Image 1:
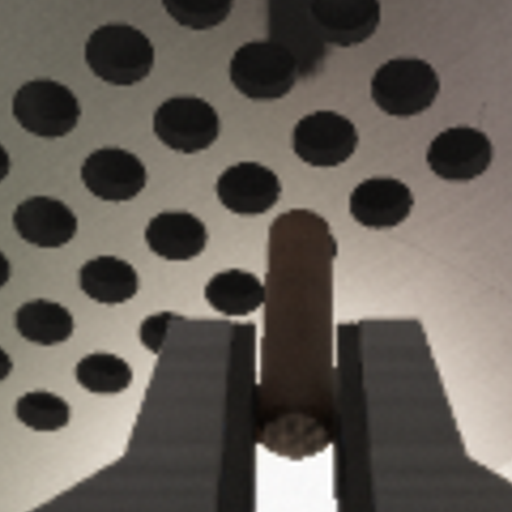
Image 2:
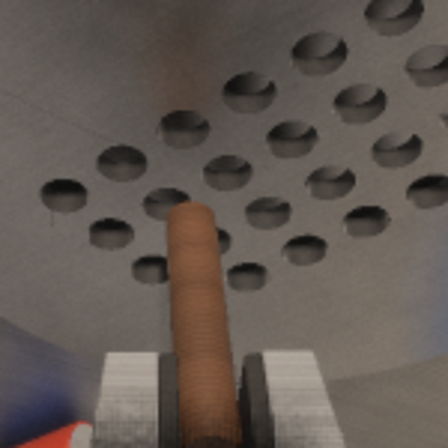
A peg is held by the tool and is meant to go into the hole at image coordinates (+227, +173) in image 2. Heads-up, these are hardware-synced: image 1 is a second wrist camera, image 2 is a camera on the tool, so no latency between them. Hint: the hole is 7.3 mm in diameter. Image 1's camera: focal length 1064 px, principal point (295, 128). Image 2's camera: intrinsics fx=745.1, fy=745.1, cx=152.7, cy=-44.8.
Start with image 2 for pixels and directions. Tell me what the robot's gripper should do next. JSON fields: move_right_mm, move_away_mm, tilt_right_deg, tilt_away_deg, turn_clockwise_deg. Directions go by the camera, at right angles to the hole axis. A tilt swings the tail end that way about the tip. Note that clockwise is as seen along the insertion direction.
{"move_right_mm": 5.7, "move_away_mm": 1.0, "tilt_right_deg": -1, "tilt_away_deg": 0, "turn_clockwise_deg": 0}
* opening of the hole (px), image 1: (248, 189)
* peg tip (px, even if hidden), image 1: (299, 231)
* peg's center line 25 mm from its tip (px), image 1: (295, 401)
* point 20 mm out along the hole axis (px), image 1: (240, 304)
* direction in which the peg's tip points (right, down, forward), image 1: [0.02, -0.51, 0.86]
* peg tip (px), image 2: (190, 215)
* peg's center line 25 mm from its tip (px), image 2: (206, 408)
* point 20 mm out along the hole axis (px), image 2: (243, 301)
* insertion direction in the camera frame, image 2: [-0.01, -0.52, 0.86]
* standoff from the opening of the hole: 8 mm
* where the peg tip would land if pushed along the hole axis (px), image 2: (187, 171)
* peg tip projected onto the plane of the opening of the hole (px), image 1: (299, 191)
